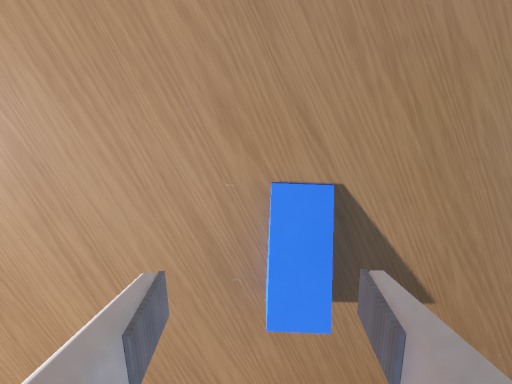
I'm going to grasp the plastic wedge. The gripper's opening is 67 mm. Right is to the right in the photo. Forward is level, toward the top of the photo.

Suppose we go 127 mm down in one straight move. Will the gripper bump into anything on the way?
Yes.
